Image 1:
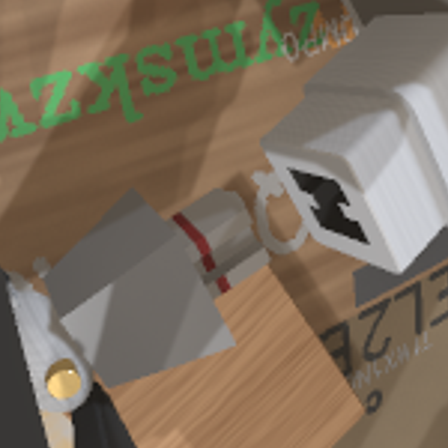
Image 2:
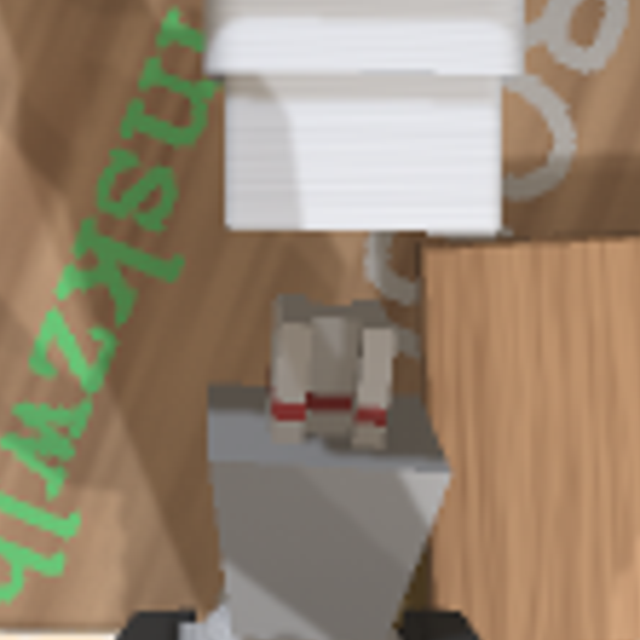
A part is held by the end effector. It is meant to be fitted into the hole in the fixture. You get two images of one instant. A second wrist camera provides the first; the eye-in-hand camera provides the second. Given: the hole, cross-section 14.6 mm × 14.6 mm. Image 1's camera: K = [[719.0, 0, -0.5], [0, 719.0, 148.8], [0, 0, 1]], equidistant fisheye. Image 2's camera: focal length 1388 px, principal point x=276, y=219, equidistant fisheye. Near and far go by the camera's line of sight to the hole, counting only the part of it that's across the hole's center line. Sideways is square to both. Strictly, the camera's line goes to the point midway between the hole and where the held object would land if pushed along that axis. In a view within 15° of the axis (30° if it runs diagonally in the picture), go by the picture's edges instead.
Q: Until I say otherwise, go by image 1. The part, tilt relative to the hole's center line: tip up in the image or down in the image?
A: Down
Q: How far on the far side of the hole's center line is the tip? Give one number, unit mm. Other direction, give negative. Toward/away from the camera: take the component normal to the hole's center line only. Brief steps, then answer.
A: Image 1: tip at x=244, y=222, hole at x=328, y=205
Image 2: tip at x=334, y=311, hole at x=356, y=223
Let g be the gap along the axis, d the offset away from image 1's camera, and s the offset downward in image 1
s ≈ -8.5 mm
In image 1 it looks 13.8 mm out along the axis: 0.92 g + 0.38 d + 0.01 s = 13.8
In image 2 it looks -2.5 mm across the axis (right is positive): 0.49 d + 0.87 s = -2.5
Solving: g = 11.0 mm, d = 10.0 mm
Answer: 10.0
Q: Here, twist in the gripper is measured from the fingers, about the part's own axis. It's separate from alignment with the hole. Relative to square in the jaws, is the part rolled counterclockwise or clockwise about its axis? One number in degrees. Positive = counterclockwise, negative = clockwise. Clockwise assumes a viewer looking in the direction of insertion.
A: -3
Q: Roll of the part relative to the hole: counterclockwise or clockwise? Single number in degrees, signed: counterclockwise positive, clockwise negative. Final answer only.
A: -3
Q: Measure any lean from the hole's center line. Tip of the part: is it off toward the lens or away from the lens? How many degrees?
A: Toward the lens, 5°
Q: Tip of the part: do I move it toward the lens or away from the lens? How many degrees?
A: Away from the lens, 5°
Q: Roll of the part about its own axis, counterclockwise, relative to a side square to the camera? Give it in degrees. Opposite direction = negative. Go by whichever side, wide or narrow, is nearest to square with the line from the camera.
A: -32
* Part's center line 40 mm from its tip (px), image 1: x=66, y=336
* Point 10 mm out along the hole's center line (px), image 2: x=355, y=318
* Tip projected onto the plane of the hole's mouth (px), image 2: x=335, y=216
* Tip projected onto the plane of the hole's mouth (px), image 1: x=283, y=186
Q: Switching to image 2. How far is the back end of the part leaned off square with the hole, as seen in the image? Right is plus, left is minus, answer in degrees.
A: -5°
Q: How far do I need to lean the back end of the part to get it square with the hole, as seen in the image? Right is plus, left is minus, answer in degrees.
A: 5°
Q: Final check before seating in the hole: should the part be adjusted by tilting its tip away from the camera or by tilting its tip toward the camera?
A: It should be adjusted by tilting its tip 9° away from the camera.
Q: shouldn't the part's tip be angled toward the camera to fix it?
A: no
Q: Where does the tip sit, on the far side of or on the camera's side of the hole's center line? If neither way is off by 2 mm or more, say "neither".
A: Far side
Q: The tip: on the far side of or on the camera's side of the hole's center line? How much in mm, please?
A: Far side, 13.0 mm
